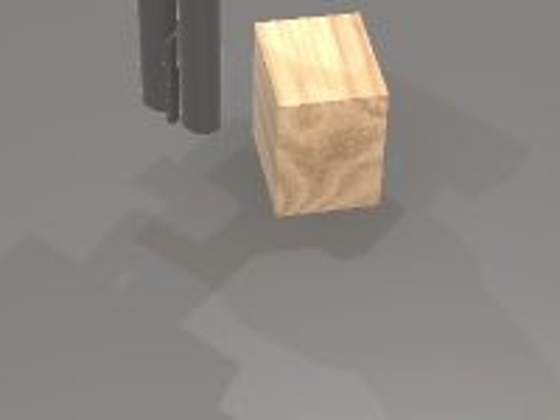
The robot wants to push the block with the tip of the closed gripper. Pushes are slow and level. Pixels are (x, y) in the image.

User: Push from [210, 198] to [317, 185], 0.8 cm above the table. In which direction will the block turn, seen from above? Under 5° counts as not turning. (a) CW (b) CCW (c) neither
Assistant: b
